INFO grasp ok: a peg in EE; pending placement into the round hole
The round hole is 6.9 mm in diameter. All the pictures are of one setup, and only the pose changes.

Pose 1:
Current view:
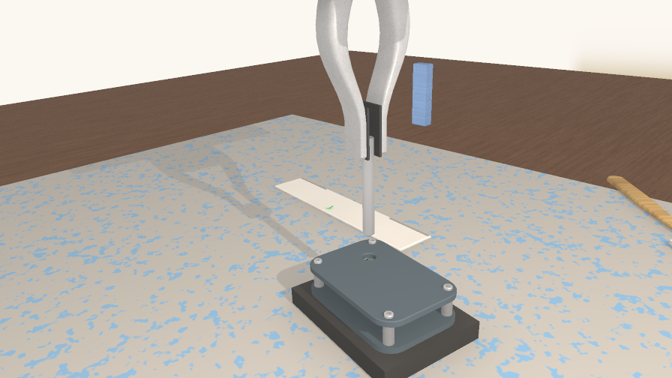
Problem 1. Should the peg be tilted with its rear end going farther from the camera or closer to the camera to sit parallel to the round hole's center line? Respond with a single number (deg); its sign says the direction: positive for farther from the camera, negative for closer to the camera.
0
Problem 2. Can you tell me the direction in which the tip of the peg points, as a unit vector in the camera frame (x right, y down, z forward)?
[0.03, 0.93, 0.37]

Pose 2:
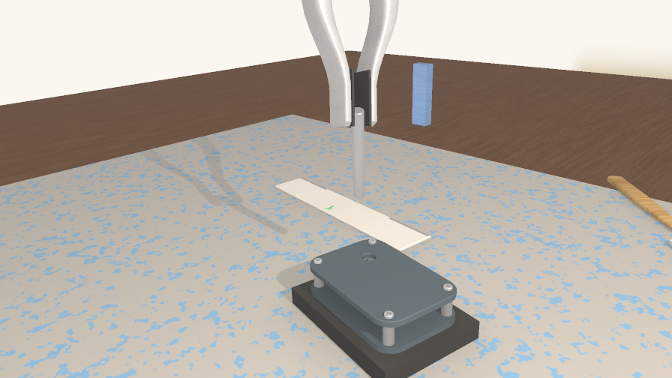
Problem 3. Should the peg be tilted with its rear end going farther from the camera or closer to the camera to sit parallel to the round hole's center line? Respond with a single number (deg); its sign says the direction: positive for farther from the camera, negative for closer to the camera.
+19
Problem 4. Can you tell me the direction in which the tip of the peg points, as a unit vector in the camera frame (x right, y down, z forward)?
[0.05, 0.75, 0.65]

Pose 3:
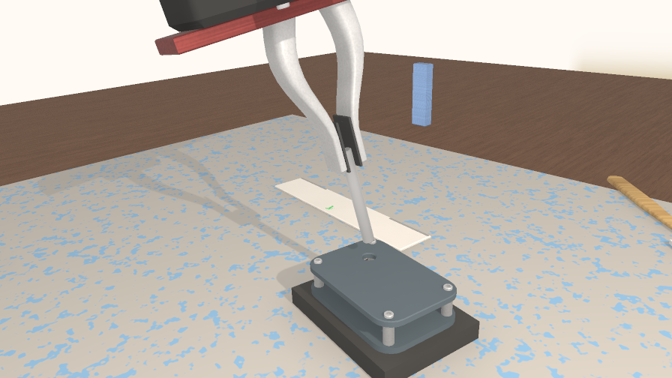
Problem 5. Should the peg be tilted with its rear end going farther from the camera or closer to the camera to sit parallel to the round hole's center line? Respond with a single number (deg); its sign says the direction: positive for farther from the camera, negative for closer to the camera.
+2
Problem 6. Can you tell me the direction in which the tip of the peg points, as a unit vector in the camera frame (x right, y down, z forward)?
[0.25, 0.89, 0.39]
